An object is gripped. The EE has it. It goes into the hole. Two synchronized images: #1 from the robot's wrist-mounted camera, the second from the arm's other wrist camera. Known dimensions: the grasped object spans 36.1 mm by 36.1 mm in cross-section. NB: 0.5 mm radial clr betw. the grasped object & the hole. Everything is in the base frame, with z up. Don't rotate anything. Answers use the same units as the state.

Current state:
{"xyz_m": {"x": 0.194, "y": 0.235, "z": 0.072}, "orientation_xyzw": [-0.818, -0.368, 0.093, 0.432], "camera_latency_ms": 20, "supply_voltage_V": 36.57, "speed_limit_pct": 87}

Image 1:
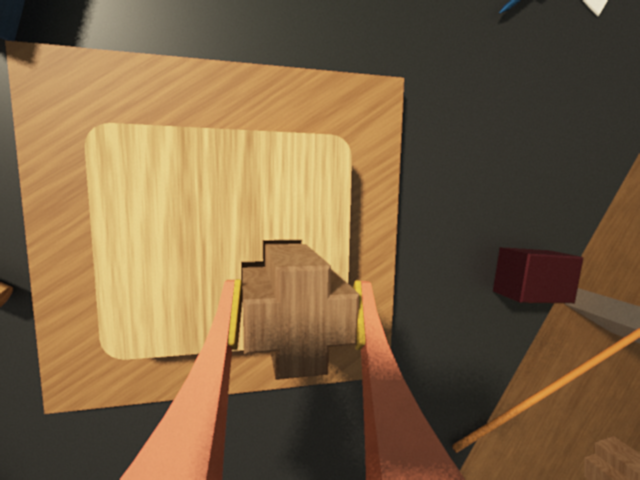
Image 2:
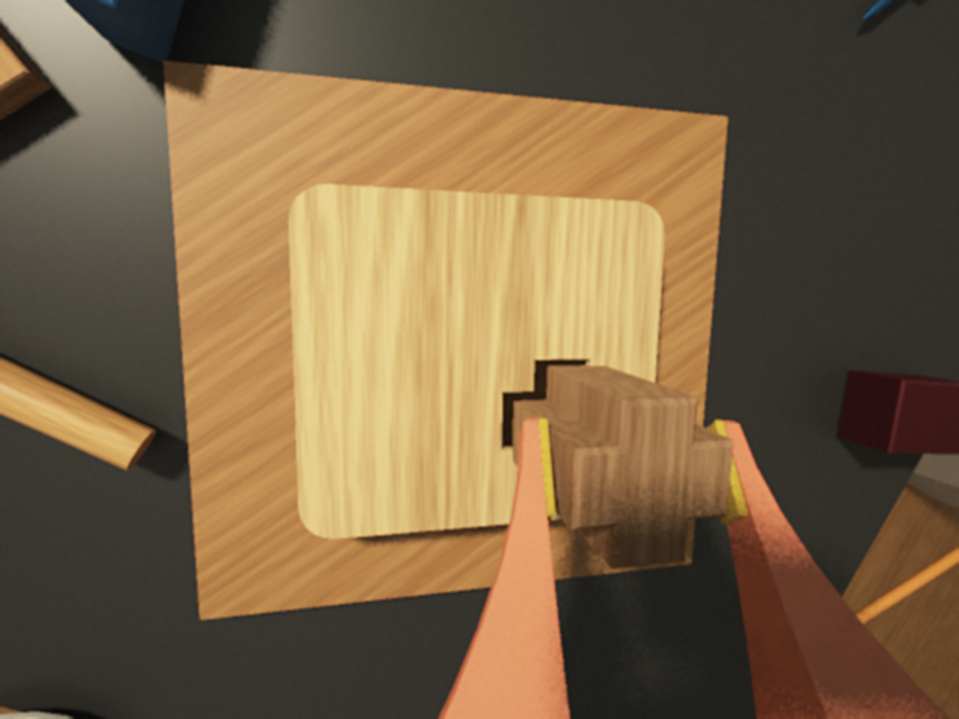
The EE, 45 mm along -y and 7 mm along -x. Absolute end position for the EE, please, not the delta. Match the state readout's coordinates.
{"x": 0.187, "y": 0.190, "z": 0.072}
